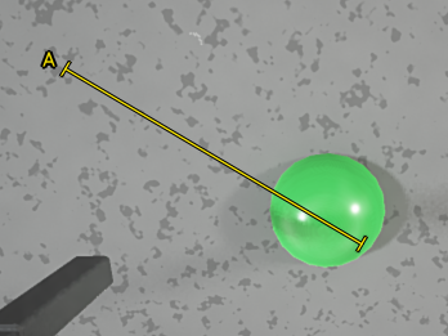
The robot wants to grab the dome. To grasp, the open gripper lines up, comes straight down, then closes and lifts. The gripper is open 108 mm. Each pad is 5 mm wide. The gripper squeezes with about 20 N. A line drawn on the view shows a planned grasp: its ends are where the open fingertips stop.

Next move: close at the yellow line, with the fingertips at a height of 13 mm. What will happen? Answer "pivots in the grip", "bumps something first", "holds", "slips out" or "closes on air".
bumps something first
